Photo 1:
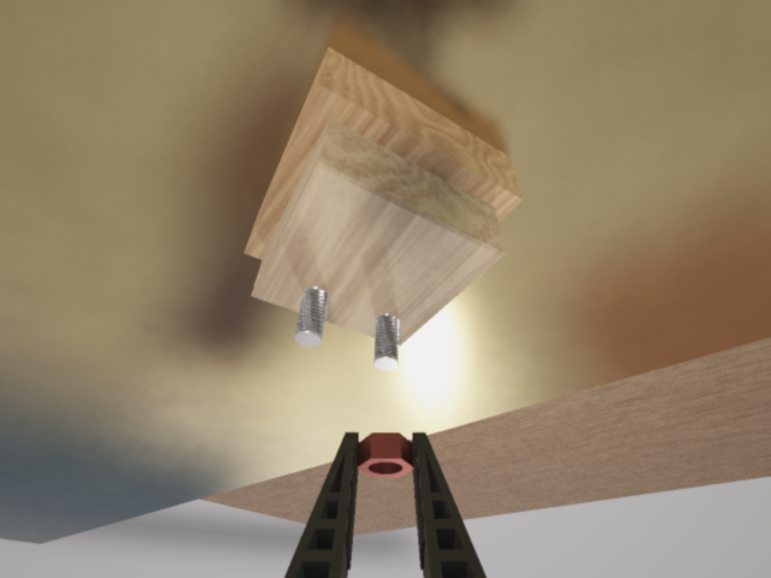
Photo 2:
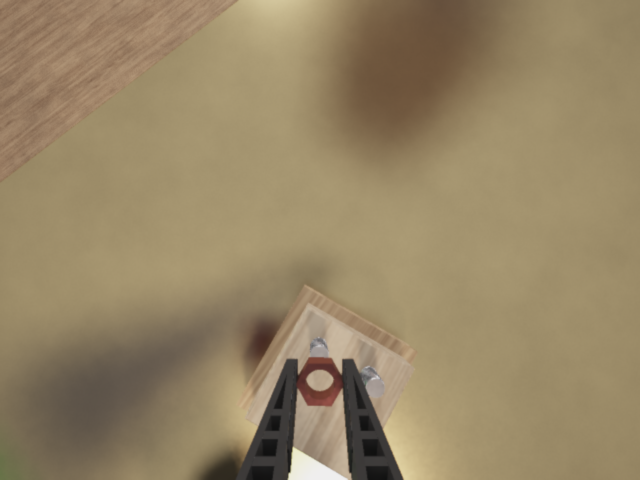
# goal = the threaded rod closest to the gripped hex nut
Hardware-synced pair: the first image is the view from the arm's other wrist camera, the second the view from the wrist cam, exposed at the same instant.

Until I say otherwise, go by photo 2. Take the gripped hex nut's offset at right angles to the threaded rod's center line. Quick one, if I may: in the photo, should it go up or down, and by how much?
Up, 0.9 mm

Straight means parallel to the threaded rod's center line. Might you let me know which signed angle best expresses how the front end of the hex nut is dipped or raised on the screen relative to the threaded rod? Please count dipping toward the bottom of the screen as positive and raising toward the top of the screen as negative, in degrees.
-3°

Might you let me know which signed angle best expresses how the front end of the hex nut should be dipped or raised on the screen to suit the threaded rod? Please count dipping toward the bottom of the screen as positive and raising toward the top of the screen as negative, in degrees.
+3°
